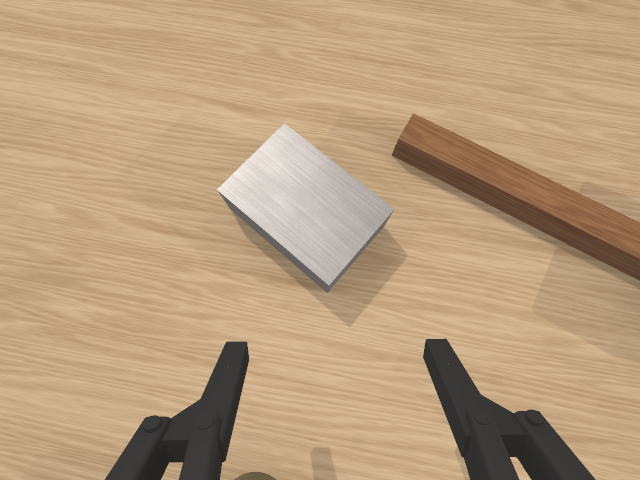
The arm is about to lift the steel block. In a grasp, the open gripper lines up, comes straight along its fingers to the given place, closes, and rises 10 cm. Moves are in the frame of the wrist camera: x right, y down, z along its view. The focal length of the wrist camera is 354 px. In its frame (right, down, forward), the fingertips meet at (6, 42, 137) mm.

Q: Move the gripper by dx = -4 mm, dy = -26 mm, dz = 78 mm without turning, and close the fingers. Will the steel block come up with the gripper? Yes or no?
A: No

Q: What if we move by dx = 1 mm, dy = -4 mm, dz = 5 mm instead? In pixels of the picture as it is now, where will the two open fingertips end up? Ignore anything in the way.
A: (253, 338) and (423, 335)

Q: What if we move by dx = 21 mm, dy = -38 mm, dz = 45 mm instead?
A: (306, 248) and (438, 247)
